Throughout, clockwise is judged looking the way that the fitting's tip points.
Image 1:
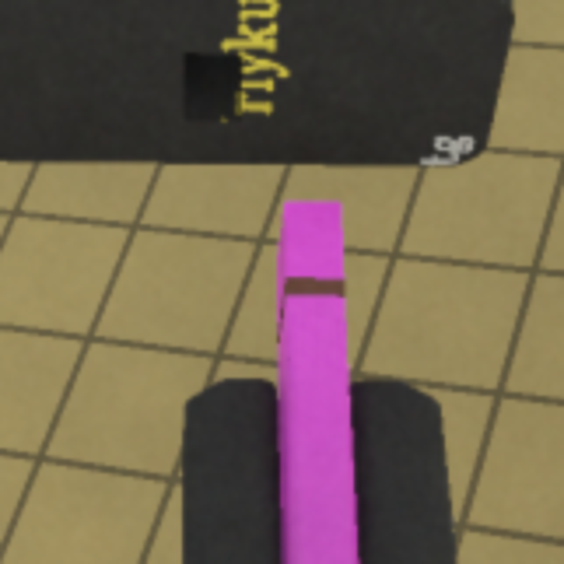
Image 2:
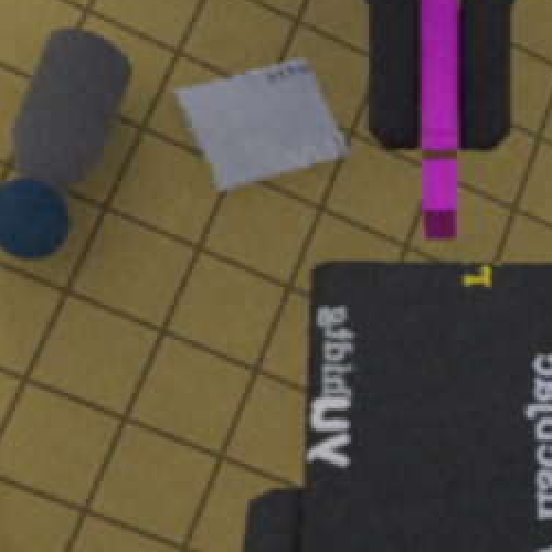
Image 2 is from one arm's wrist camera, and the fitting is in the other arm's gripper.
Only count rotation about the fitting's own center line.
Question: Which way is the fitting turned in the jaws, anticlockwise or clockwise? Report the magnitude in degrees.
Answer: Clockwise, 2°
